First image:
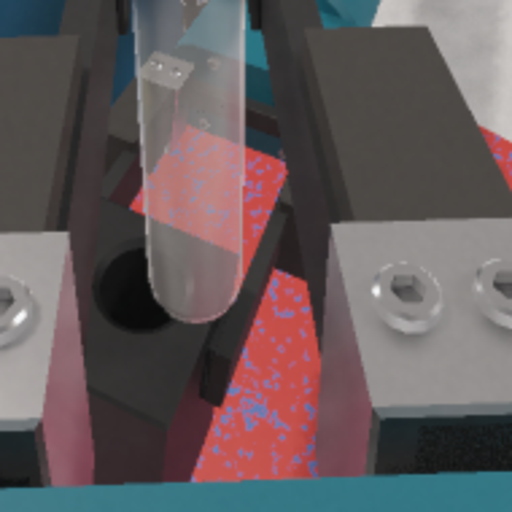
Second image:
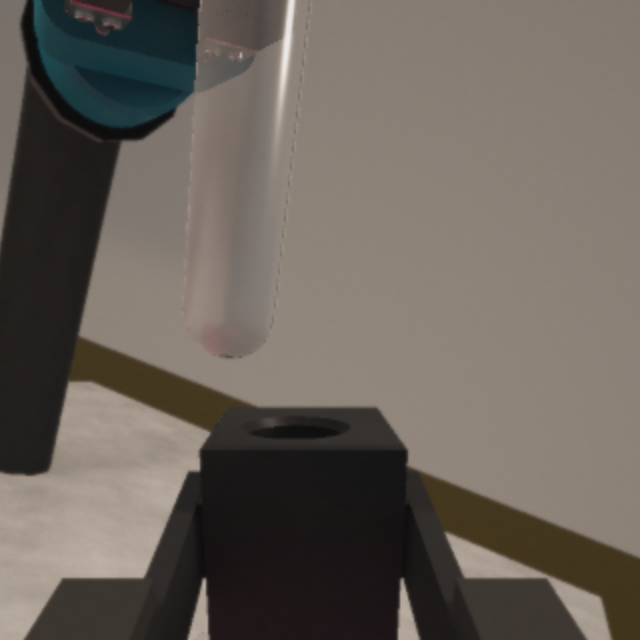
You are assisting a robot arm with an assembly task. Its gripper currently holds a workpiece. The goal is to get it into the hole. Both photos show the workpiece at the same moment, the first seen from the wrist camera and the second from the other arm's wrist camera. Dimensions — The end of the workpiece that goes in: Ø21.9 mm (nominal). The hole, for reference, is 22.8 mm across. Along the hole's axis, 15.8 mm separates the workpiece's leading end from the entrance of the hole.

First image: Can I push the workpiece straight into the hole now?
Not yet. Swing the workpiece's tail end 5 degrees right and 8 degrees to the near side, pivoting on its tip. Shift the workpiece 13.6 mm left and 12.9 mm to the far side. Then push it straight in.
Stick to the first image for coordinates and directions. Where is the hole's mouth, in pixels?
[143, 283]
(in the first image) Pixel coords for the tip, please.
[196, 302]
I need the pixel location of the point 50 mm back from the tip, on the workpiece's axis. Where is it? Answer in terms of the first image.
[192, 138]
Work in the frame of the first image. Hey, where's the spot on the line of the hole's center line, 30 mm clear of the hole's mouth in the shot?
[146, 213]
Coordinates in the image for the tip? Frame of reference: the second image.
[225, 357]
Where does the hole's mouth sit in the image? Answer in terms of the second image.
[295, 426]
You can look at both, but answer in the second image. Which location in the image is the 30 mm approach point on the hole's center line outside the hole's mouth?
[295, 296]
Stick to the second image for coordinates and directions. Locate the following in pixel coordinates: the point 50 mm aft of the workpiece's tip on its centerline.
[245, 123]
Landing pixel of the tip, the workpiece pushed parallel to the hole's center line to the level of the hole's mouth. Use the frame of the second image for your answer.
[227, 420]
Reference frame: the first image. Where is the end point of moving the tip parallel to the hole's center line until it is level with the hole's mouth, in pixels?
[192, 337]
